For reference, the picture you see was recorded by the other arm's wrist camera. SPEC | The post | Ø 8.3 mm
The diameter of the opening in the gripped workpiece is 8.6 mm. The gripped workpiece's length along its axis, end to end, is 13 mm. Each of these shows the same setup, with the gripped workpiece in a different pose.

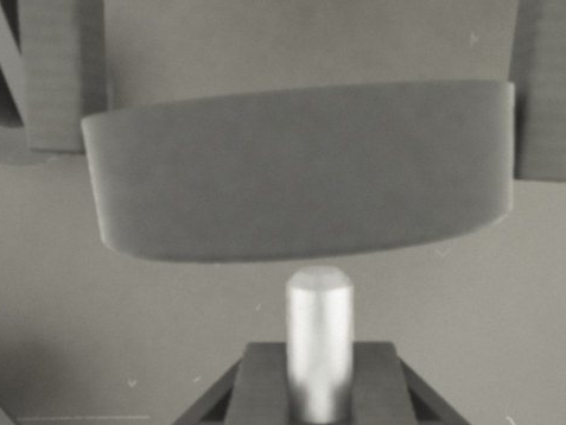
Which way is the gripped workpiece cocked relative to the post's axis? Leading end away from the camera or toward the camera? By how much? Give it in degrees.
0 degrees

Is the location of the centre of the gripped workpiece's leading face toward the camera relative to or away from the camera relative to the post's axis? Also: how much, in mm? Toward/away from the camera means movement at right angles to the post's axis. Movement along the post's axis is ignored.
Away, 0.8 mm
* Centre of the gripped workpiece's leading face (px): (306, 221)
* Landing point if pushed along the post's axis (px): (307, 268)
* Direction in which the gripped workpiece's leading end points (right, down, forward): [0.08, 0.97, 0.25]

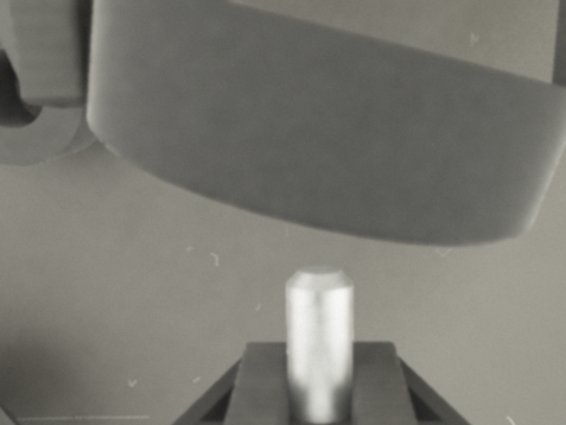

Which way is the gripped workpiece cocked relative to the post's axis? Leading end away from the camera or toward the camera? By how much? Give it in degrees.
Away, 10 degrees

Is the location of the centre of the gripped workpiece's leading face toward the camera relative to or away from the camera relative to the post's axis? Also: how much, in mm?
Toward, 4.0 mm
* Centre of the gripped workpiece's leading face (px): (315, 163)
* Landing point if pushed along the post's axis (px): (316, 277)
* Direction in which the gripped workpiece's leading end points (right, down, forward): [-0.22, 0.89, 0.40]

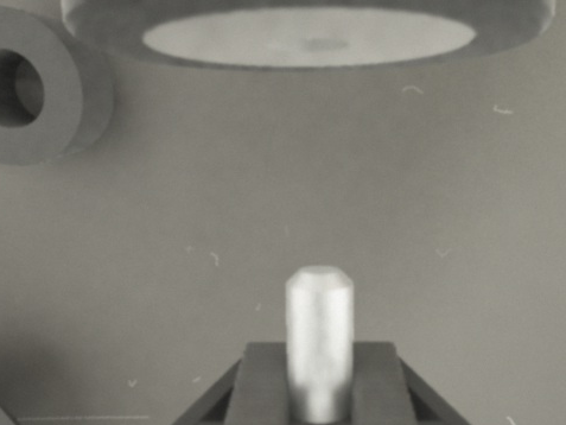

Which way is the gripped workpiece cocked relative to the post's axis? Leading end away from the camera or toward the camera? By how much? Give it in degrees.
0 degrees

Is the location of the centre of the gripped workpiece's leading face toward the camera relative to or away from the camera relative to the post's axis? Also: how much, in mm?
Toward, 4.2 mm
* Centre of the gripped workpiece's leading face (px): (308, 45)
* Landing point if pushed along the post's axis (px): (310, 278)
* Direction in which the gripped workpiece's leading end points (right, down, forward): [0.01, 0.97, 0.25]

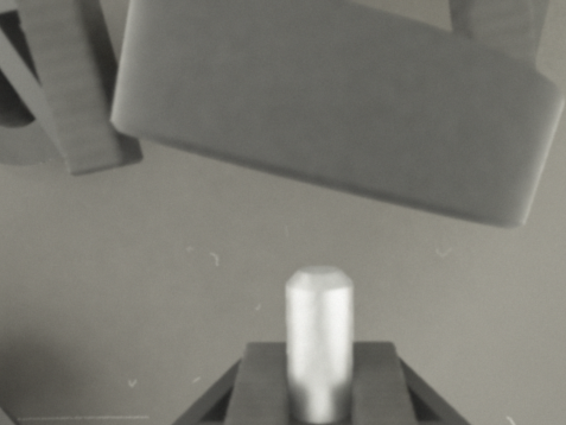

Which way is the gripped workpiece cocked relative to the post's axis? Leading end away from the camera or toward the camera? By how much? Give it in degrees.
Toward, 2 degrees

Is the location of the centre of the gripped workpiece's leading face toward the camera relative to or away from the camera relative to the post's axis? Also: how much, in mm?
0.0 mm
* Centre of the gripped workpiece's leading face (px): (318, 178)
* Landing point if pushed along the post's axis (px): (319, 269)
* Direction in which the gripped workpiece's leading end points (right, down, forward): [-0.24, 0.95, 0.21]

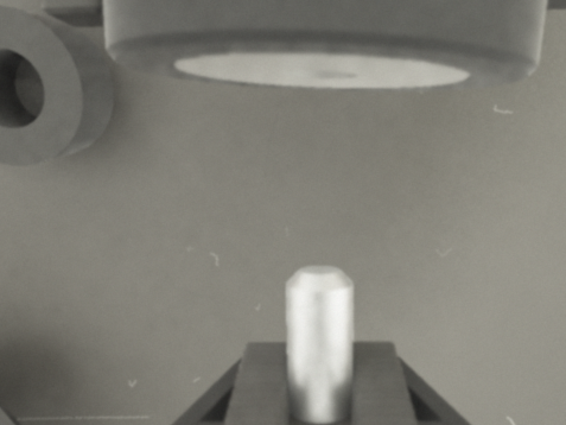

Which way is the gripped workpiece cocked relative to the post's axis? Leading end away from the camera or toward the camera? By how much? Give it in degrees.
0 degrees

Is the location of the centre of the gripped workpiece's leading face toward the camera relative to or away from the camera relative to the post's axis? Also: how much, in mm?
Away, 2.1 mm
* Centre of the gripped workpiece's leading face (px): (321, 74)
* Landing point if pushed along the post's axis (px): (321, 266)
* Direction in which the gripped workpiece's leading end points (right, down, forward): [-0.04, 0.97, 0.26]

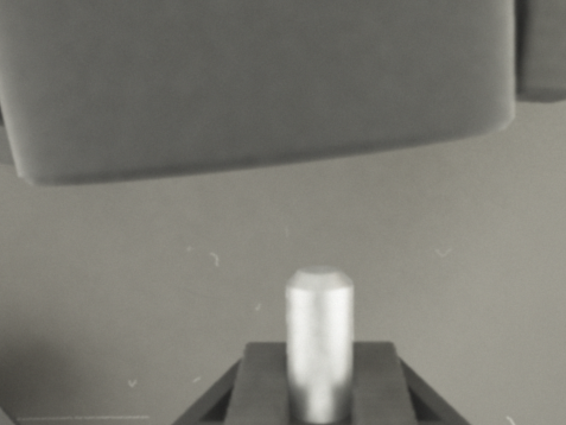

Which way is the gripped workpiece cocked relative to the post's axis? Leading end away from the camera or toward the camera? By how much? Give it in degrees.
Away, 2 degrees

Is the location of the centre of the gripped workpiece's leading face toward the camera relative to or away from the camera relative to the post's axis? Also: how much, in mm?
Toward, 7.7 mm
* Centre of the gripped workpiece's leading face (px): (271, 151)
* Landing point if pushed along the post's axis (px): (274, 286)
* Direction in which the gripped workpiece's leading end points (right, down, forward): [0.11, 0.95, 0.28]

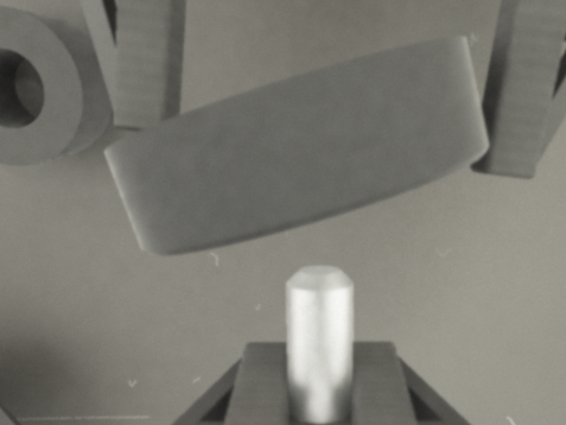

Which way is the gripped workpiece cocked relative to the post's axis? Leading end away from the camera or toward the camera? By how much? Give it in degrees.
0 degrees

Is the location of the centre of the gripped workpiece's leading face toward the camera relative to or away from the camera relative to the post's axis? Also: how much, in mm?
Away, 9.6 mm
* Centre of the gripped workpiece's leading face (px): (312, 198)
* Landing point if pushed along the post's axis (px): (313, 254)
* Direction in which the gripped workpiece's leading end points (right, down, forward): [0.29, 0.93, 0.24]

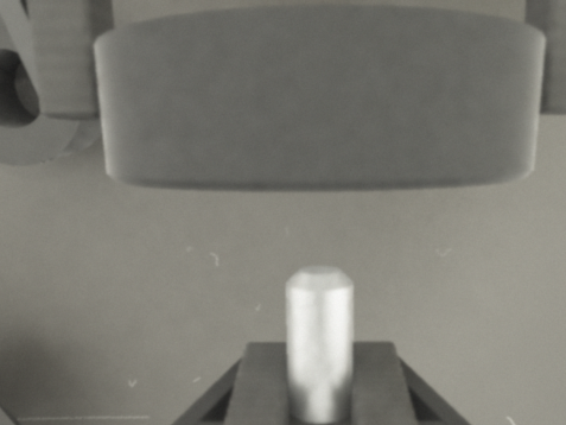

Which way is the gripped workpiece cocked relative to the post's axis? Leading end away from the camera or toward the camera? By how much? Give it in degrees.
0 degrees

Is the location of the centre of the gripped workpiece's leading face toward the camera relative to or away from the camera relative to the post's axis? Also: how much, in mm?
0.0 mm
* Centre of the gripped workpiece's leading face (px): (318, 175)
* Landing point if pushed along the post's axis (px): (319, 270)
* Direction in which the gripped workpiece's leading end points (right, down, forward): [0.01, 0.97, 0.25]
